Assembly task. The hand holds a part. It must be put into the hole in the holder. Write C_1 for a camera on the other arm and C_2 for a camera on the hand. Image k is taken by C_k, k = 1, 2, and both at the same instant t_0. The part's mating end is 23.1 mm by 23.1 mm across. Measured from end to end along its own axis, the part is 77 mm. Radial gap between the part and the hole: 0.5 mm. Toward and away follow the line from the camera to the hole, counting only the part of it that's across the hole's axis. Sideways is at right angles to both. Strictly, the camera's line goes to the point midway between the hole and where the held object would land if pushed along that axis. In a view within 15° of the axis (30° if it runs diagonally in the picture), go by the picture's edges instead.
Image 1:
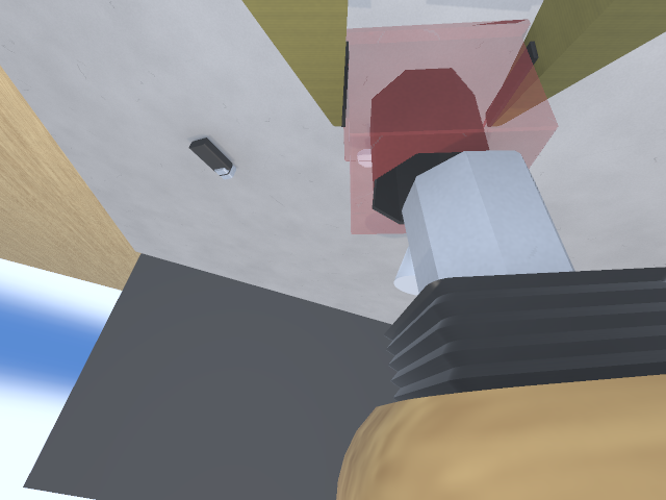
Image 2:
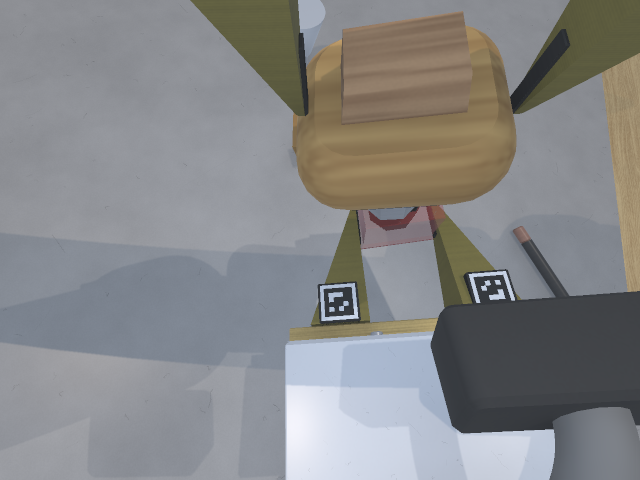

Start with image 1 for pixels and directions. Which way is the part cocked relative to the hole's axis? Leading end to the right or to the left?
left

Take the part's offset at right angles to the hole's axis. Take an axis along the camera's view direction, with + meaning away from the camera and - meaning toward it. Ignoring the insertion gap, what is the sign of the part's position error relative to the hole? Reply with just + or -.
-
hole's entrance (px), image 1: (431, 193)
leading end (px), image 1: (463, 190)
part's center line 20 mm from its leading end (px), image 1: (493, 284)
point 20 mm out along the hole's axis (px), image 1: (444, 280)
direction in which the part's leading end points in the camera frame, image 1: [-0.08, -0.89, 0.46]
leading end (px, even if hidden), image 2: (390, 195)
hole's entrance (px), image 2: (398, 187)
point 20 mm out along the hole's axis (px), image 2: (406, 164)
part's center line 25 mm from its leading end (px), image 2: (392, 168)
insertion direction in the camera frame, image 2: [0.08, 0.28, 0.96]
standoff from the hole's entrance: 3 mm
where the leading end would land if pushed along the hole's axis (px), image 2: (389, 198)
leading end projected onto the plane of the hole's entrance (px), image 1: (460, 179)
